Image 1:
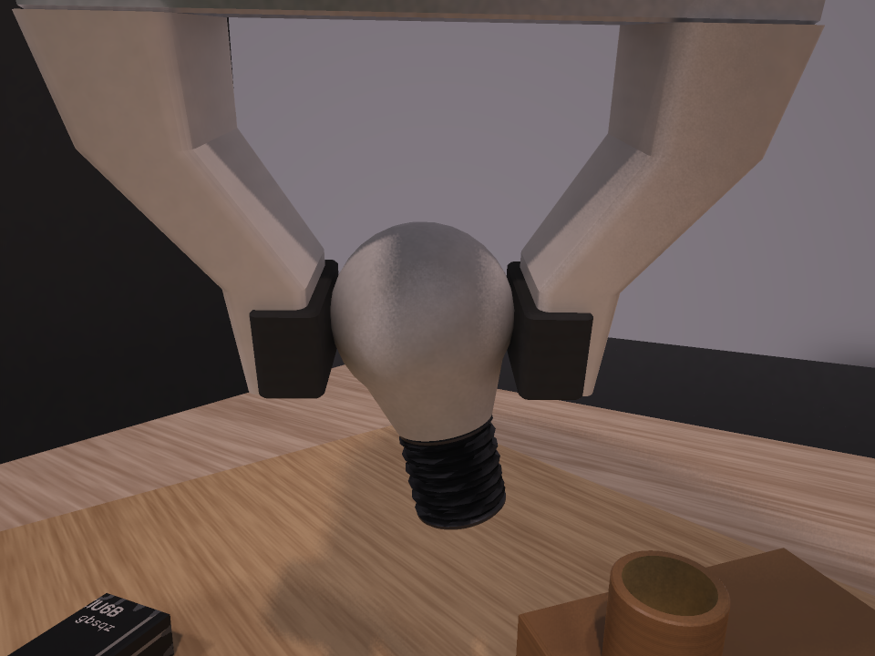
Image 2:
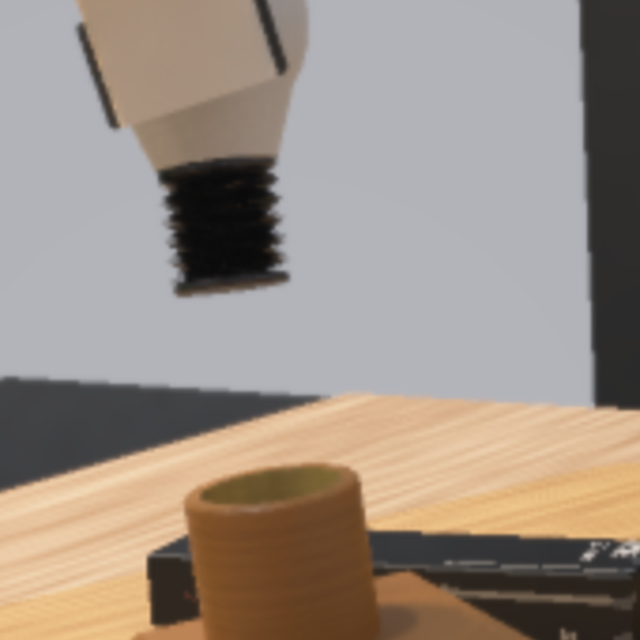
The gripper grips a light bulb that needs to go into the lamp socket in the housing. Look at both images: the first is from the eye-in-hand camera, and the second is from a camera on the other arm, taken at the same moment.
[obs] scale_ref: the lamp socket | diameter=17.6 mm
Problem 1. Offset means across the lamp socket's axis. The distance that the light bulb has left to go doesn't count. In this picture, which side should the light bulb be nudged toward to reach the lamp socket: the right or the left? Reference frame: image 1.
It should be nudged toward the right.
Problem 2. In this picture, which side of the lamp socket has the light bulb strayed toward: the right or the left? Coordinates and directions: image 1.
It has strayed toward the left.
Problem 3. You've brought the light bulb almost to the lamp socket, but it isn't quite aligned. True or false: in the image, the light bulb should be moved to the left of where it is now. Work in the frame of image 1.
False
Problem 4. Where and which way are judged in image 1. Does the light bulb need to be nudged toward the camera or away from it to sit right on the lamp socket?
Away from it
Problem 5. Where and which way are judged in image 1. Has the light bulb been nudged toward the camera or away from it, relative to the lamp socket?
Toward it
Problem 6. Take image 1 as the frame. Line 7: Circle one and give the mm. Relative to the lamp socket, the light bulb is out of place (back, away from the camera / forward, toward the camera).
Forward, toward the camera, 13.4 mm
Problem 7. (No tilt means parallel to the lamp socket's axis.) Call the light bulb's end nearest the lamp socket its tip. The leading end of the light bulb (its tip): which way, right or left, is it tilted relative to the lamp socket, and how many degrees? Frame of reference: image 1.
Right, 12°
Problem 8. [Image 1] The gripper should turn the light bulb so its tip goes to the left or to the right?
So the tip goes to the left.
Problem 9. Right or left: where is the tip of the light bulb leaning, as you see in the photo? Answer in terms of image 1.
right
